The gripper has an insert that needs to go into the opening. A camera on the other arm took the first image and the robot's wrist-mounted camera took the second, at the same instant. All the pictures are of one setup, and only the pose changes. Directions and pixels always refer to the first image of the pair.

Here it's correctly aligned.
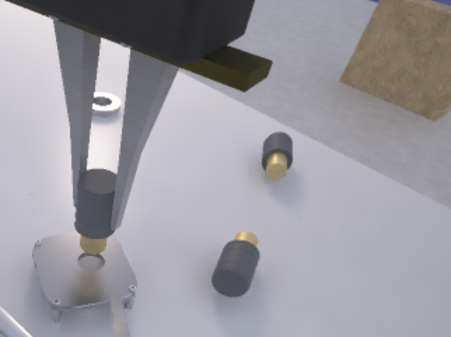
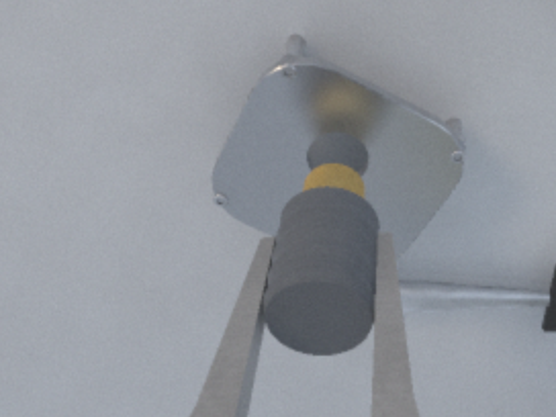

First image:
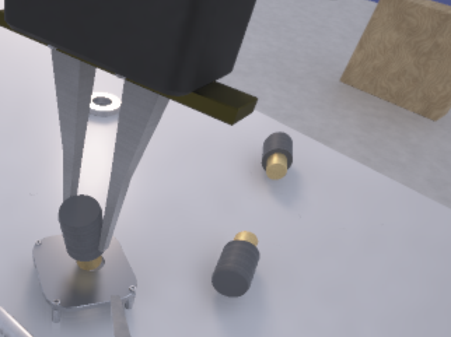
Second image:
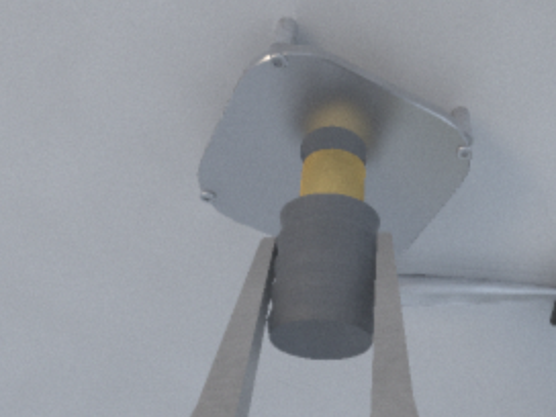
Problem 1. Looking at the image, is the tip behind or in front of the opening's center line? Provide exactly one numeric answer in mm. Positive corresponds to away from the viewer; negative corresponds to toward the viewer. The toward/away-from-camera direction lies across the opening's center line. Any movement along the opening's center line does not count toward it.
-2
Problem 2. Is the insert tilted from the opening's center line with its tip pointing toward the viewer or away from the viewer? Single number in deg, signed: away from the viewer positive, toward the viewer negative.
11

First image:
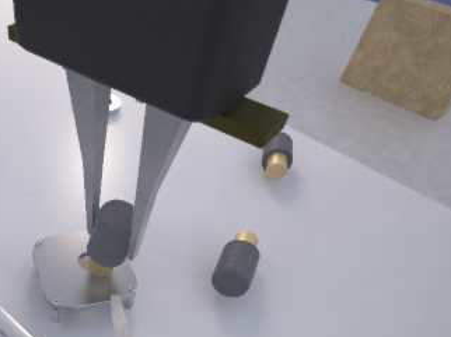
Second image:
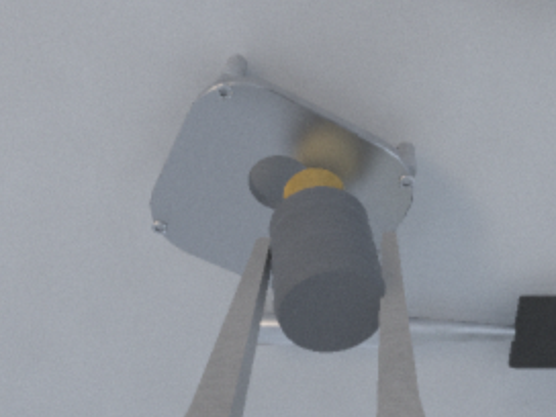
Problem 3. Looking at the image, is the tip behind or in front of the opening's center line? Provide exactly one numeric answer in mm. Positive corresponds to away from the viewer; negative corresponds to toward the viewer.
-6
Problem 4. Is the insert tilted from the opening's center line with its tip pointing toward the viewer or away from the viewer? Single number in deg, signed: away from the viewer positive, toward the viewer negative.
6

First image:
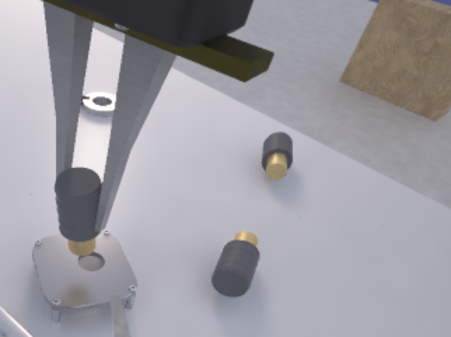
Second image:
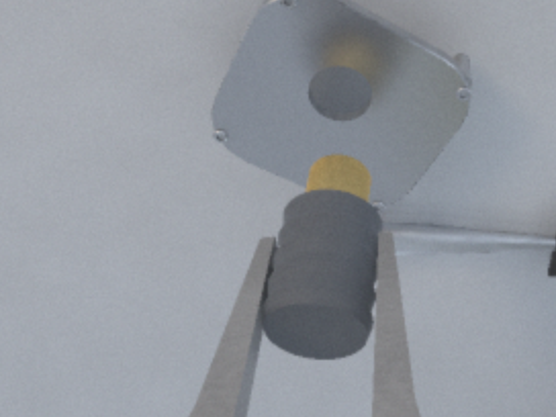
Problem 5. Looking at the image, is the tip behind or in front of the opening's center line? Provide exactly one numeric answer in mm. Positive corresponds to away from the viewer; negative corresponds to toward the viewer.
-9
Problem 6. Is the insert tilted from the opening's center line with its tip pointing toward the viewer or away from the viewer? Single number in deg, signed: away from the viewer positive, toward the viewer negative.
4

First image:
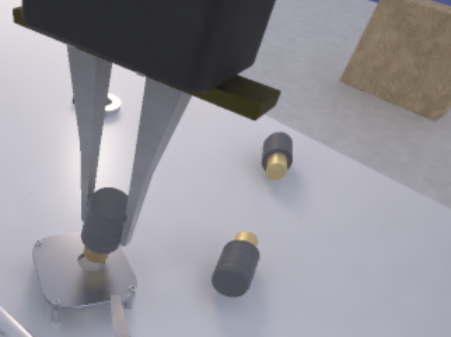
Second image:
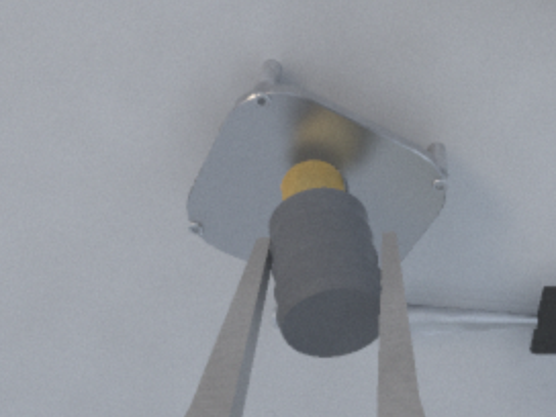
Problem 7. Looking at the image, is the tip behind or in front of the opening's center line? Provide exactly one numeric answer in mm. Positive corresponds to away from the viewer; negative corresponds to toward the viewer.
3
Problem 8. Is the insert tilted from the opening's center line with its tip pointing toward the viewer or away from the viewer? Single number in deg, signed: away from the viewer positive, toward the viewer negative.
10

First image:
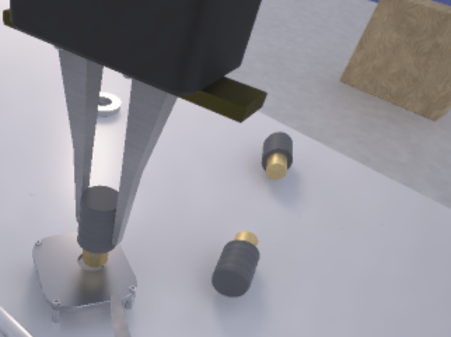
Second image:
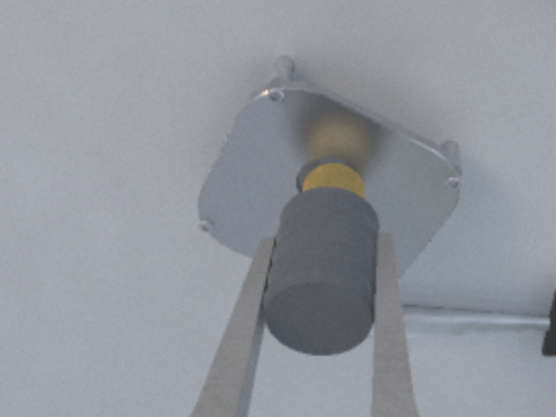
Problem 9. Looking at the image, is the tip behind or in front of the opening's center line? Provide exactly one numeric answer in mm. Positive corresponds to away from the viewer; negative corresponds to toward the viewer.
0
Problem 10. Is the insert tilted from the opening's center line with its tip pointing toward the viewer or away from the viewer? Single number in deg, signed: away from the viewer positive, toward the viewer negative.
0
